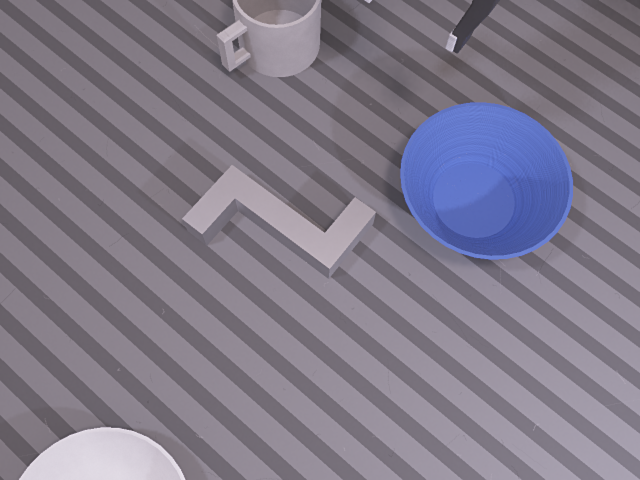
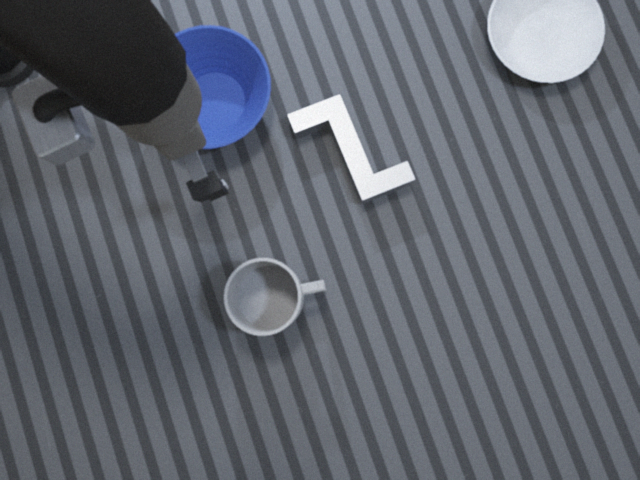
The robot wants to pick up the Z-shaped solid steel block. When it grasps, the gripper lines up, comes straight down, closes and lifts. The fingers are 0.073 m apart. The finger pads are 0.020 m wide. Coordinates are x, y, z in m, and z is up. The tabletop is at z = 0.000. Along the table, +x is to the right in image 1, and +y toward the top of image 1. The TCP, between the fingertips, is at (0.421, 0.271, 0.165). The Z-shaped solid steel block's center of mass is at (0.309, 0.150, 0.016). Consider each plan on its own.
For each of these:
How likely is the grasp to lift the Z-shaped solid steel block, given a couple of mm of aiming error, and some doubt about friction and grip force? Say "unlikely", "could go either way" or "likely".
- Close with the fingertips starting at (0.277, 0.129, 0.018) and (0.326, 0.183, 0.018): could go either way
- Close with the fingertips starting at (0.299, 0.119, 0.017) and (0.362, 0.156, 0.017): unlikely
